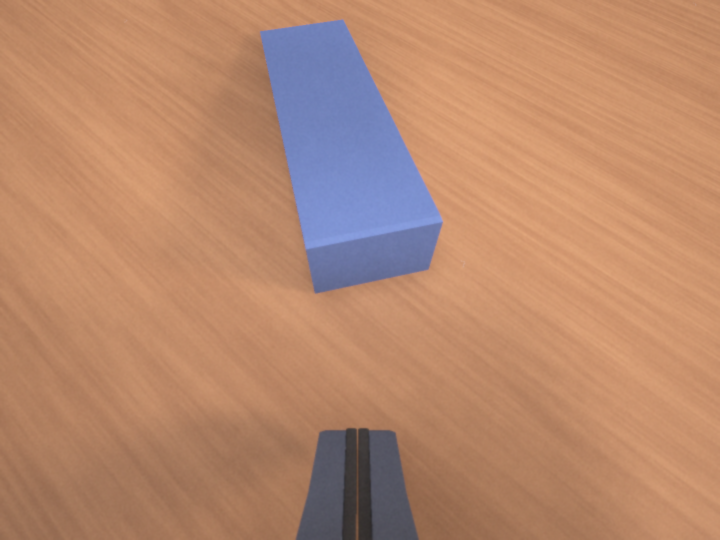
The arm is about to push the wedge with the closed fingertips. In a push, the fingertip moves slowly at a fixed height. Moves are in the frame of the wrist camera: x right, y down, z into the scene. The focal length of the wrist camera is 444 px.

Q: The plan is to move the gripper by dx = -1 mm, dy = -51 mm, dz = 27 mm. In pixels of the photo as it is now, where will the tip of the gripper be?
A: (353, 220)

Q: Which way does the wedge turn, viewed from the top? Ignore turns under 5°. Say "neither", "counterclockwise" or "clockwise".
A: neither

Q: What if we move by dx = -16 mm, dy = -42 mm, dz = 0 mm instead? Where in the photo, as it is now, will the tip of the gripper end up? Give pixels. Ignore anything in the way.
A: (285, 249)

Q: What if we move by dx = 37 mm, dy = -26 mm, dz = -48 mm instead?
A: (698, 374)
